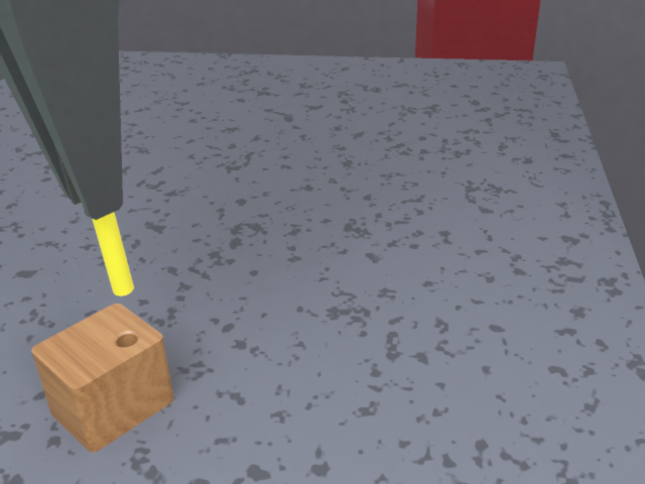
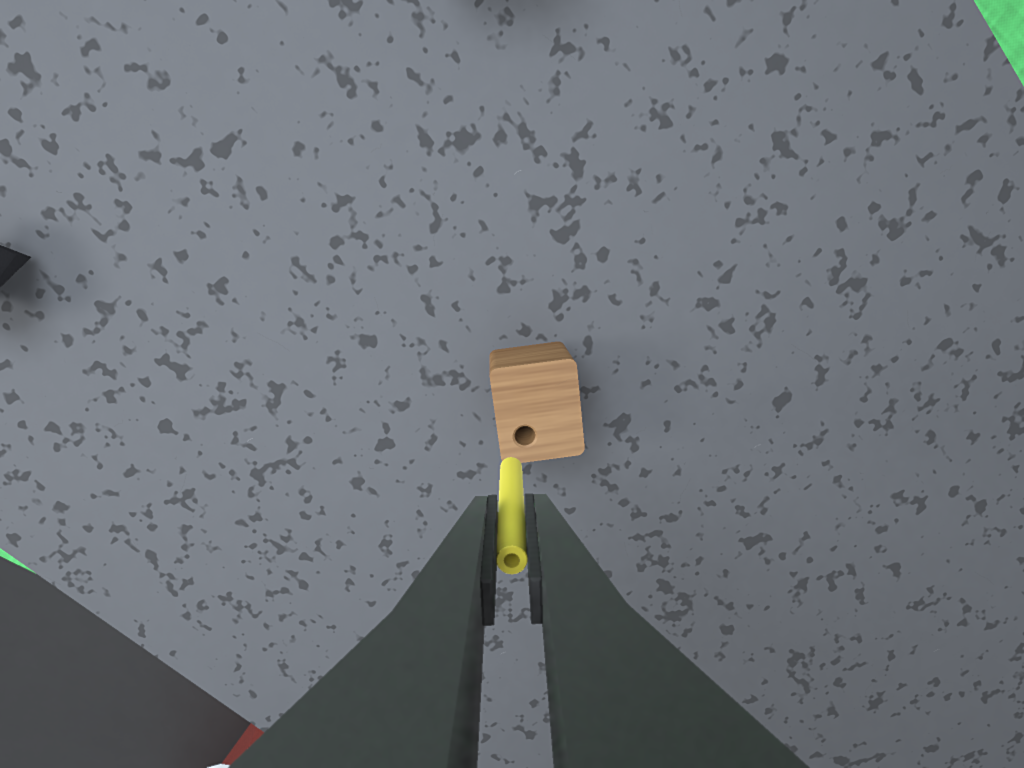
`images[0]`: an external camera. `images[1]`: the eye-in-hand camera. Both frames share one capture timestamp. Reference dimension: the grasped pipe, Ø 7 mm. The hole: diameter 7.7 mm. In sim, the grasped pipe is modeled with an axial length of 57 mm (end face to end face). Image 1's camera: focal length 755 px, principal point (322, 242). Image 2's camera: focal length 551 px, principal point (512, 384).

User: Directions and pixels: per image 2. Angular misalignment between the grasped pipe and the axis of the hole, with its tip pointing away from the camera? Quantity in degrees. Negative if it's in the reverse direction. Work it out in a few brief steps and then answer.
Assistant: If it were straight, the grasped pipe would be seen about 25° from end-on
It's seen about 21° from end-on
Its tail end leans 25 - 21 = 4° closer to the camera, so its tip points farther from the camera
Final answer: 4

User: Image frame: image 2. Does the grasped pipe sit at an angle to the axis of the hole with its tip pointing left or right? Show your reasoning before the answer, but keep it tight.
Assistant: Tip at (511, 467)
50 mm back along its center line: (511, 544)
If it were straight, that would be at (519, 556)
The difference has a component of 6.3 px left
At about 4.24 px/mm, that's 6.3 / 4.24 = 1.5 mm
Its tail end leans asin(1.5 / 50) = 2° that way, so its tip points right
Final answer: Right

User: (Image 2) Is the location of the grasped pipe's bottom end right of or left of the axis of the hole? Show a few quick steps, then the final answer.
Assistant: Tip at (511, 467), hole at (525, 436)
Gap along the axis ≈ 25.9 mm
Pushed straight in, it lands at (508, 438)
Its miss has a component of 16.8 px left
Scale that way ≈ 2.71 px/mm
Offset = 16.8 / 2.71 = 6.2 mm
Final answer: Left
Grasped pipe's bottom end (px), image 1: (123, 289)
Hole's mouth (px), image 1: (126, 338)
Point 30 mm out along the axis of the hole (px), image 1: (111, 271)
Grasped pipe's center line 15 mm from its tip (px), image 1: (113, 254)
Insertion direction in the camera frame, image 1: [0.02, 0.84, 0.55]
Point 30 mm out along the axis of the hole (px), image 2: (531, 471)
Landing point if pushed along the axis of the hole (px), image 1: (135, 346)
